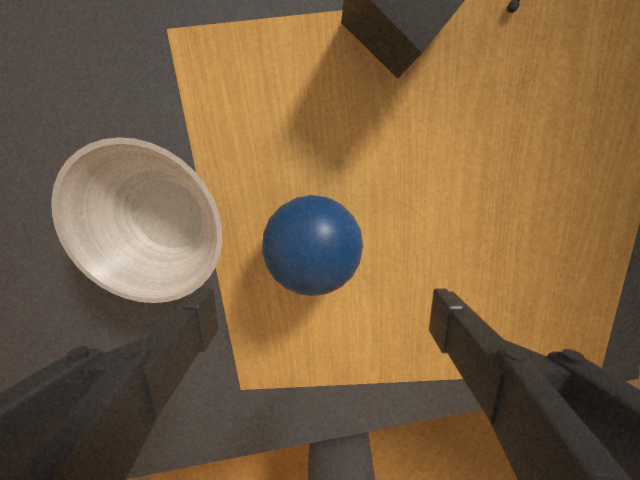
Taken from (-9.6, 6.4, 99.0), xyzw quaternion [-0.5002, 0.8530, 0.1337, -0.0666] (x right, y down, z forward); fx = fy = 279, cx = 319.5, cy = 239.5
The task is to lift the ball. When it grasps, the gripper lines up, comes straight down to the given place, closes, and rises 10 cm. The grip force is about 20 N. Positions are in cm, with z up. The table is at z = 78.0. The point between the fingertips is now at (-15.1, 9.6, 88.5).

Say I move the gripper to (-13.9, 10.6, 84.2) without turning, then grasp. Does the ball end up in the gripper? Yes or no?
No

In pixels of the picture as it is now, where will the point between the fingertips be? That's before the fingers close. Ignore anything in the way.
(298, 259)

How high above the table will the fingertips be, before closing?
6.2 cm

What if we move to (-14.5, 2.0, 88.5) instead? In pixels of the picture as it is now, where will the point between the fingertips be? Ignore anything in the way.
(490, 212)

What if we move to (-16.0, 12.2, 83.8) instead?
(293, 298)
